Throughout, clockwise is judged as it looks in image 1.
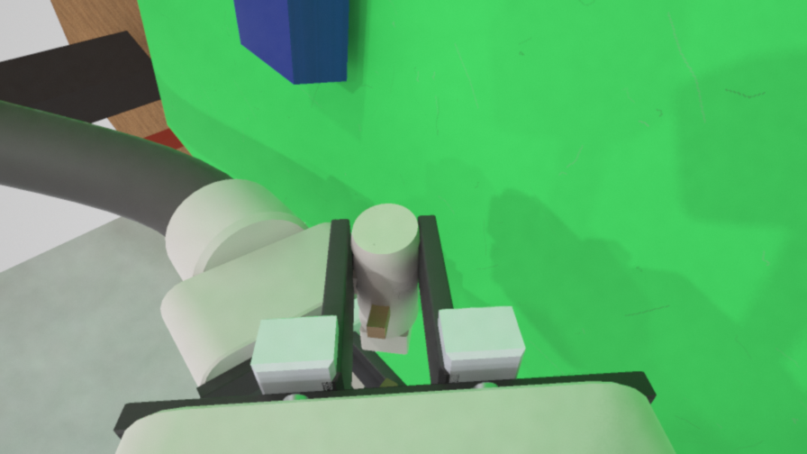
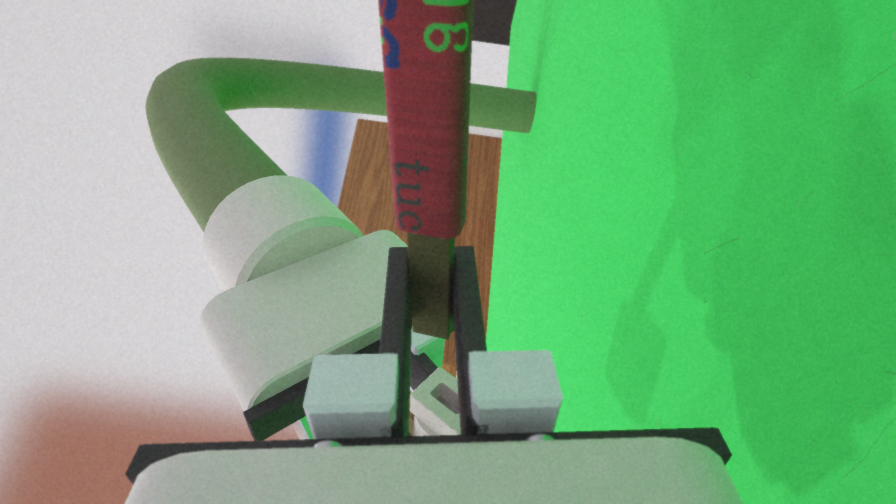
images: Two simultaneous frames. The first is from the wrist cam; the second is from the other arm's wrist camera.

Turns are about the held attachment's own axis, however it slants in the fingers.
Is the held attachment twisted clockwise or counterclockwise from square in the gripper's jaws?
Clockwise
